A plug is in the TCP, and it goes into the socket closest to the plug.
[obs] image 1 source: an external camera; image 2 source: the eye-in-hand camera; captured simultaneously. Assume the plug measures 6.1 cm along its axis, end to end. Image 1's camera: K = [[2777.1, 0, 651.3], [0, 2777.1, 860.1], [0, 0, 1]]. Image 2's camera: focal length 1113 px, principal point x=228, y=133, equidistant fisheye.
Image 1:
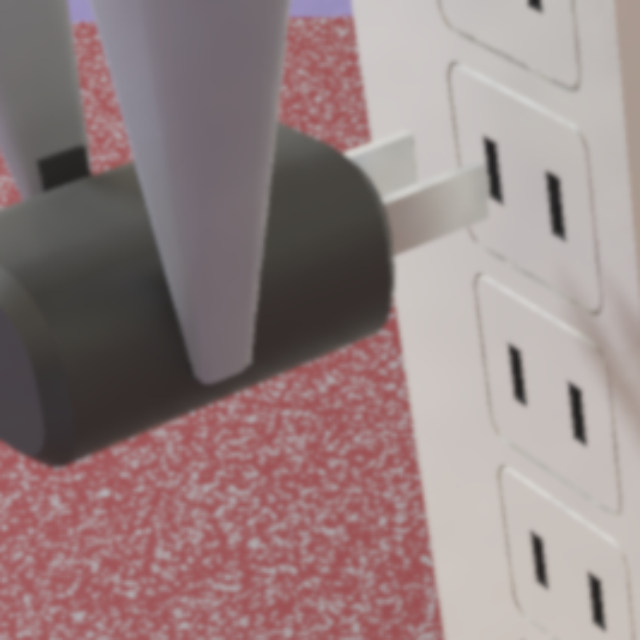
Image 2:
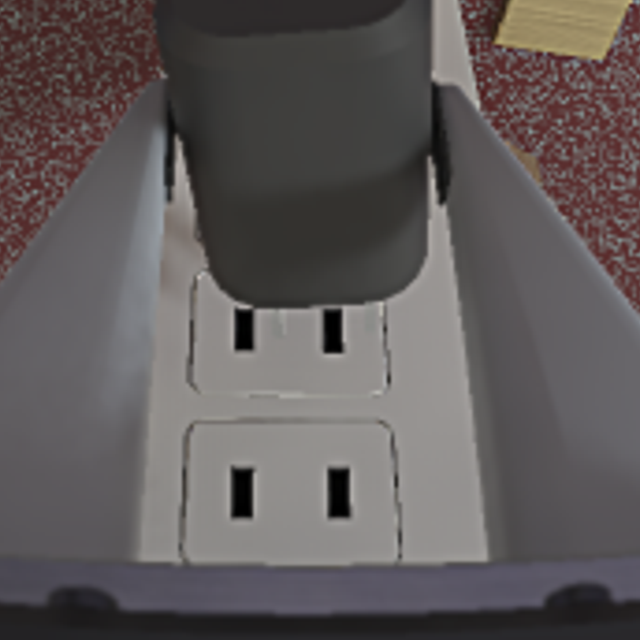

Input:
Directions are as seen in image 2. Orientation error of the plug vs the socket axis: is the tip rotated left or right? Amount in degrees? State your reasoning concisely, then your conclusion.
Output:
Tip at x=324, y=318
50 mm back along its center line: x=298, y=56
If it were straight, that would be at x=353, y=42
The difference has a component of 52.8 px left
At about 9.49 px/mm, that's 52.8 / 9.49 = 5.6 mm
Its rear end leans asin(5.6 / 50) = 6° that way, so its tip points right
Answer: 6° right
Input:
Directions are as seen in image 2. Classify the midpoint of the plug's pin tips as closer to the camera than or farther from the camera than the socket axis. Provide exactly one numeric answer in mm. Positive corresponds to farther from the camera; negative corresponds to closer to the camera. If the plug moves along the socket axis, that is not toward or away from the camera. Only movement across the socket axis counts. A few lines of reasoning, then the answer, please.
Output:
Image 2: tip at x=324, y=318, socket at x=288, y=330
Image 1: tip at x=449, y=172, socket at x=524, y=188
Let g be the gap along the axis, d the offset away from image 2's camera, and s the offset to the right in image 2
s ≈ 4.9 mm
In image 2 it looks 2.0 mm out along the axis: 0.57 g + 0.82 d - 0.02 s = 2.0
In image 1 it looks 7.3 mm out along the axis: 0.88 g + 0.26 d + 0.39 s = 7.3
Solving: g = 6.8 mm, d = -2.1 mm
Answer: -2.1
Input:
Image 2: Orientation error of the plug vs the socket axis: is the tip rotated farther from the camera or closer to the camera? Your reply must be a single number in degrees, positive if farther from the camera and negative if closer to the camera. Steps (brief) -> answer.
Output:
Tip at x=324, y=318
50 mm back along its center line: x=298, y=56
If it were straight, that would be at x=353, y=42
The difference has a component of 15.6 px closer to the camera
At about 6.18 px/mm, that's 15.6 / 6.18 = 2.5 mm
Its rear end leans asin(2.5 / 50) = 3° that way, so its tip points farther from the camera
Answer: 3
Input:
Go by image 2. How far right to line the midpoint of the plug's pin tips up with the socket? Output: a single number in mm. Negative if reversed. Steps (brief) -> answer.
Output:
Tip at x=324, y=318, socket at x=288, y=330
Gap along the axis ≈ 6.7 mm
Pushed straight in, it lands at x=321, y=345
Its miss has a component of 33.8 px right
Scale that way ≈ 6.93 px/mm
Offset = 33.8 / 6.93 = 4.9 mm
Answer: -4.9
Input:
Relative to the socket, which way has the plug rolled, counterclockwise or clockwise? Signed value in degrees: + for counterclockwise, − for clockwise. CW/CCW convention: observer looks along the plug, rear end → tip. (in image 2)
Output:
0
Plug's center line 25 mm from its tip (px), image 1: x=268, y=243
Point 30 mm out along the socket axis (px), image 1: x=294, y=274
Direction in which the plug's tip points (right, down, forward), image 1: [0.74, -0.43, 0.52]
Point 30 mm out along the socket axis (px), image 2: x=298, y=192
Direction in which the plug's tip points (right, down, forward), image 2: [0.12, 0.67, 0.73]
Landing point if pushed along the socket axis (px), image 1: x=499, y=154
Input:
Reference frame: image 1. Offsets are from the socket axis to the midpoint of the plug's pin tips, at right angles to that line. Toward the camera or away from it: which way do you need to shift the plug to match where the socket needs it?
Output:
Toward
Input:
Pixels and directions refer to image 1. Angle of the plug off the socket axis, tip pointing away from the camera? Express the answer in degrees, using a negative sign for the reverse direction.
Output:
7
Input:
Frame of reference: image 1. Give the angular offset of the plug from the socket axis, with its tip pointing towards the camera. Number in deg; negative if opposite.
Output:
-7
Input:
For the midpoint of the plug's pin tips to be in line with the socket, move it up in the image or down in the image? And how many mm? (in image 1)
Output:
4.4 mm down
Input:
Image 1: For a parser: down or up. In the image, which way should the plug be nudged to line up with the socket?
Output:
down
